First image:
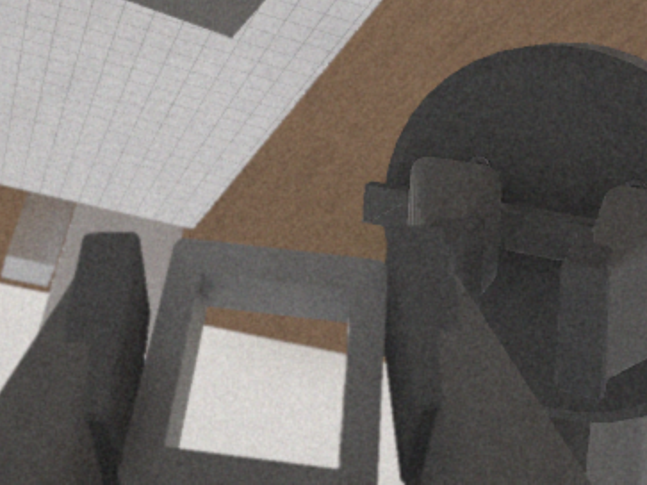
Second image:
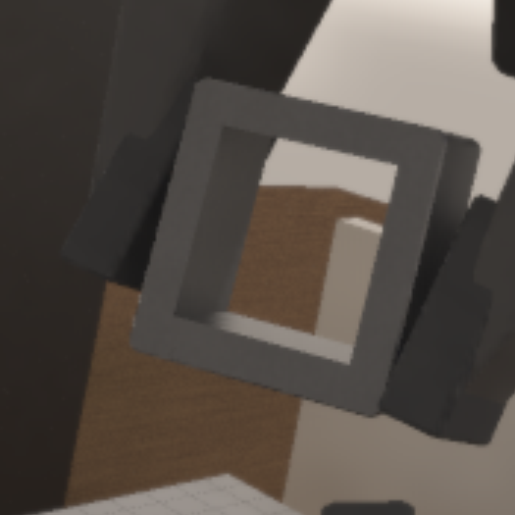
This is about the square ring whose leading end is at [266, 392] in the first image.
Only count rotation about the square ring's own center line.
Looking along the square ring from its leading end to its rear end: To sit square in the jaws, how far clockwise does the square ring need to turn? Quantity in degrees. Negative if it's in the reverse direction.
8.6

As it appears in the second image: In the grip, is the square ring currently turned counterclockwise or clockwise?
Counterclockwise

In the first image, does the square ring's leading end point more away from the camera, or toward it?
Away

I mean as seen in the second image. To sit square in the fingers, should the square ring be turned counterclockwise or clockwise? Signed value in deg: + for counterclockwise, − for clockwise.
-8.6
